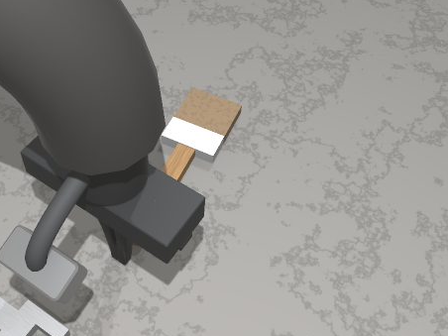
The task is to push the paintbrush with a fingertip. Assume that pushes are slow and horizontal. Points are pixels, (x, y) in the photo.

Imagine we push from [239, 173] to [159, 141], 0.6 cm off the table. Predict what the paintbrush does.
It slides, and turns clockwise by about 20° (seen from above).
